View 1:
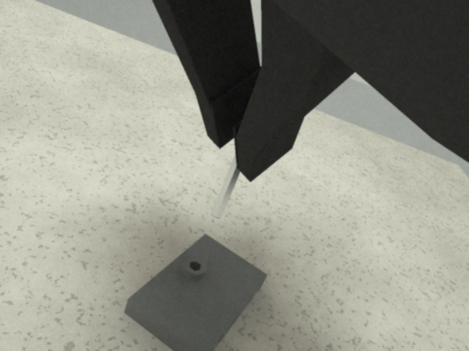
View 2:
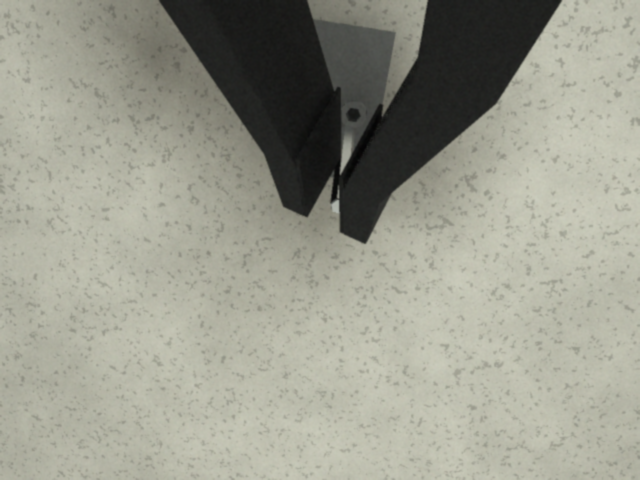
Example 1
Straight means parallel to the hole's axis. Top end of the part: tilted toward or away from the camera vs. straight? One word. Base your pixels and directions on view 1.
away
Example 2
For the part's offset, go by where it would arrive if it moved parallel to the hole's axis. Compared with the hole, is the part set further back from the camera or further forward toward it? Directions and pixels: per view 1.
Further back
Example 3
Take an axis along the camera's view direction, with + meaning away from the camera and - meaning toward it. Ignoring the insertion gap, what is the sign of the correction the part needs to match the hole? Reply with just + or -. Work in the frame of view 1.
-
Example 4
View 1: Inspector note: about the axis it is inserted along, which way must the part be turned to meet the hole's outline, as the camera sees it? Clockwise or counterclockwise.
counterclockwise
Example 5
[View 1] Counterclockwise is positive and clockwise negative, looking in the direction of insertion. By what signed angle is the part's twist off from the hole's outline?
-10°
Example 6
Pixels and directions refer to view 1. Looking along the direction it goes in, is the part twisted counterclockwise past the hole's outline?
No.
